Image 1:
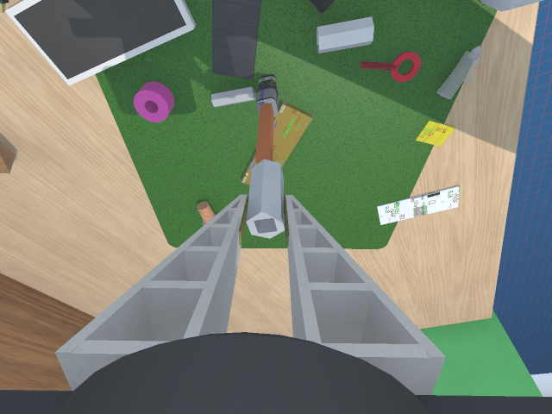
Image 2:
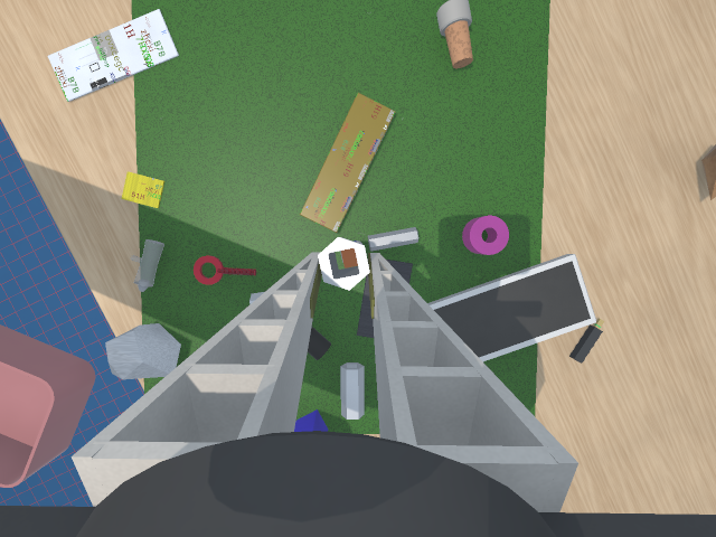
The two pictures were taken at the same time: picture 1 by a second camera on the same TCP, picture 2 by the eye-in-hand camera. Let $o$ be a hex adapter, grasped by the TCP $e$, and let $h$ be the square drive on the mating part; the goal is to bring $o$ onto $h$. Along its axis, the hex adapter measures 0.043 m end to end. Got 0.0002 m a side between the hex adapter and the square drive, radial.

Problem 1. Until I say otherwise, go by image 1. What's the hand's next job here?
Move the hex adapter 3 mm left. Then push it straight on.
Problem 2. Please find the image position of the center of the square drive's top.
(264, 162)
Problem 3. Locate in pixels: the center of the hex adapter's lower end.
(267, 172)
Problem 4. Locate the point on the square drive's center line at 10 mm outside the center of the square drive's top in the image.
(263, 171)
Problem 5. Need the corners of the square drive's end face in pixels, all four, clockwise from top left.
(255, 157), (269, 154), (273, 166), (258, 169)
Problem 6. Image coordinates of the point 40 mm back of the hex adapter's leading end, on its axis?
(265, 221)
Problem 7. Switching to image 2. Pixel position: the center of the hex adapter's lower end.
(346, 257)
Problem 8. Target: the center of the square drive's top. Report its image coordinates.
(351, 257)
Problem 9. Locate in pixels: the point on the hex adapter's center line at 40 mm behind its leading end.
(344, 263)
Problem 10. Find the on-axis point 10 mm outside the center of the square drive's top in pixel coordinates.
(351, 258)
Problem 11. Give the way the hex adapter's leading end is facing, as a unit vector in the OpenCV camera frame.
[0.00, -0.07, 1.00]
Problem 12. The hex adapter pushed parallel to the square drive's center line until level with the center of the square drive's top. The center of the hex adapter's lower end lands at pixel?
(346, 257)
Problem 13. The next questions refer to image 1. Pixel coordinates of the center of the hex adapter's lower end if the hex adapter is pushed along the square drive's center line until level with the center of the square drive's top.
(268, 162)
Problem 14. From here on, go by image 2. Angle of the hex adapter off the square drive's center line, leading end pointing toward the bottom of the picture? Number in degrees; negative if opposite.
-0.3
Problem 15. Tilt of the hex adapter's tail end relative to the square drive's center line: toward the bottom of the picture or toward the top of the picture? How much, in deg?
Down, 0.3 degrees
